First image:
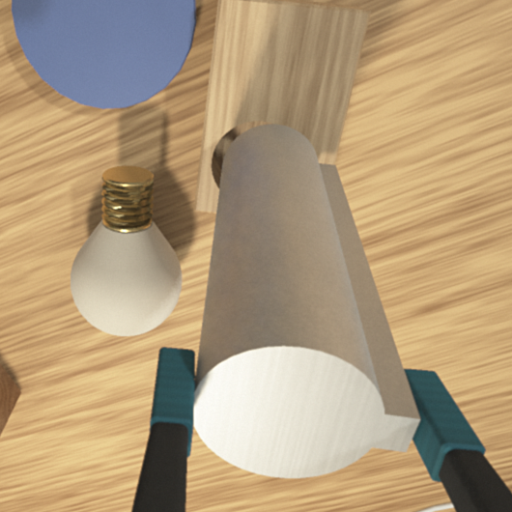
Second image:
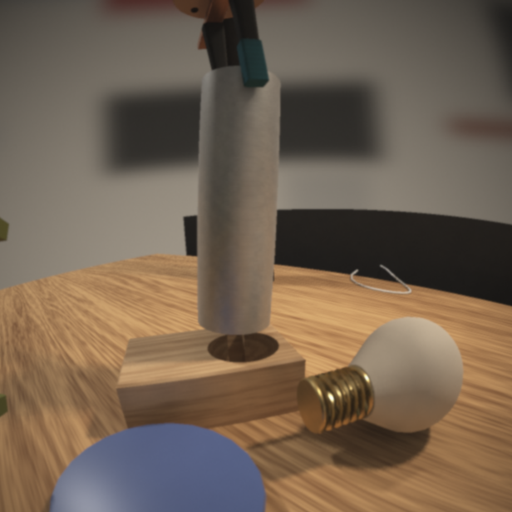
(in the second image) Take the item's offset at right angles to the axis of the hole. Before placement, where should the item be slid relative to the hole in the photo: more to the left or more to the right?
It should be slid more to the right.
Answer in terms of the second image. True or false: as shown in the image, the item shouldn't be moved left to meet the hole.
True
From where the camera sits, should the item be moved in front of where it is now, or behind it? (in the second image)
in front
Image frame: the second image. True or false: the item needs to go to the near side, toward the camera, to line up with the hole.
True
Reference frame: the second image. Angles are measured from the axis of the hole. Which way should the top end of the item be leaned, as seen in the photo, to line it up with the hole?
Left
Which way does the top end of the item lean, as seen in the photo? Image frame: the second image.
Right
